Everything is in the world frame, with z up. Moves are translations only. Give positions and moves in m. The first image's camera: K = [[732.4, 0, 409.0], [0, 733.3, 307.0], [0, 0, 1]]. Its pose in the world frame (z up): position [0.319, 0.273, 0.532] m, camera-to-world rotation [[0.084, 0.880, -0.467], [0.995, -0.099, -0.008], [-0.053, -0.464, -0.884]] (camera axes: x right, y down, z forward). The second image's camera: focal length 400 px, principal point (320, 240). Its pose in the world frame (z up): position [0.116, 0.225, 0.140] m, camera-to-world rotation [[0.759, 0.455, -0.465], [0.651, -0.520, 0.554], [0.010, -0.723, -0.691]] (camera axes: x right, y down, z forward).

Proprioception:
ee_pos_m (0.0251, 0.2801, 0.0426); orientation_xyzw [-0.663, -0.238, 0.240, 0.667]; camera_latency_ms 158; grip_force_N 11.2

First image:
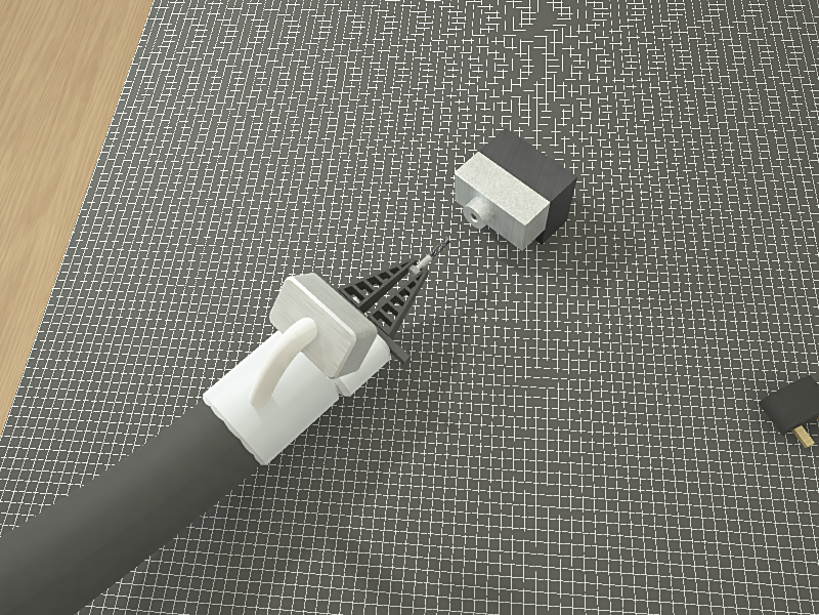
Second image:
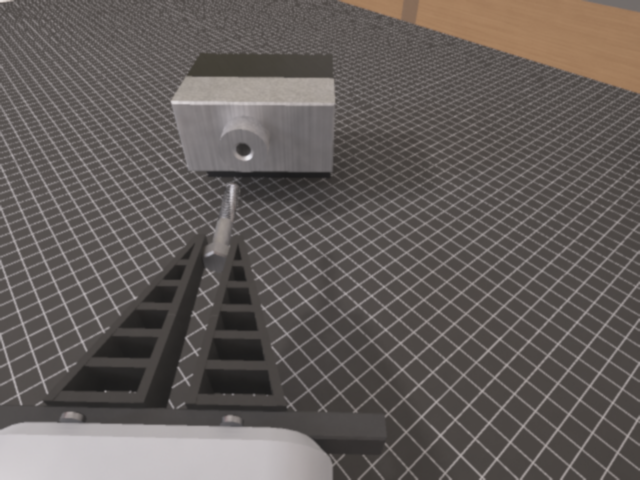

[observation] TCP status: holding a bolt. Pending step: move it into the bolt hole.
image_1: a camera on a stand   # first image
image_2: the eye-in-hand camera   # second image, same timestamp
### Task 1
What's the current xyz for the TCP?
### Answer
(0.0251, 0.2801, 0.0426)
